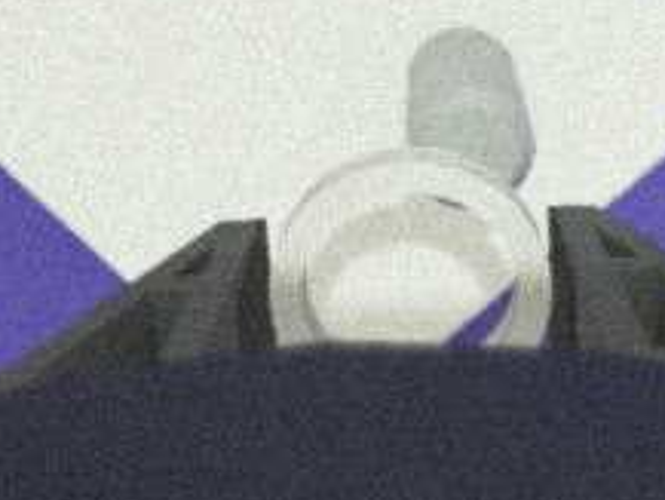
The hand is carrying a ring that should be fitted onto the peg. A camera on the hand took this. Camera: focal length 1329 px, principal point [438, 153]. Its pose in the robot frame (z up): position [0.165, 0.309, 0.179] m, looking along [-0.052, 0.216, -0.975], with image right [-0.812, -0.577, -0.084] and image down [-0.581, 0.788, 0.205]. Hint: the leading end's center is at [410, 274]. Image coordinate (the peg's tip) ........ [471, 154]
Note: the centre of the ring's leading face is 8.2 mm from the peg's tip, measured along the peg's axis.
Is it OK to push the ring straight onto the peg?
No. Shift the ring 7 mm to the right and 11 mm nearer to the camera. Then push it straight on.

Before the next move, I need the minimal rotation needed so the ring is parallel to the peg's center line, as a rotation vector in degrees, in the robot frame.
[0, 0, 0]

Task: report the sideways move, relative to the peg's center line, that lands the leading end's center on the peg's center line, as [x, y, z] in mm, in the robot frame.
[0.7, -13.0, 0.5]

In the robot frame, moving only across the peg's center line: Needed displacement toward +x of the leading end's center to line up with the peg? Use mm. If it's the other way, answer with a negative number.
1
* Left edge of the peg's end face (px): [423, 156]
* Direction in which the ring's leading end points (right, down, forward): [-0.02, -0.31, 0.95]
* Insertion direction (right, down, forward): [-0.02, -0.31, 0.95]
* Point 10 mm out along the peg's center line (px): [475, 184]
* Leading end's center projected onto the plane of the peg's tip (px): [411, 246]
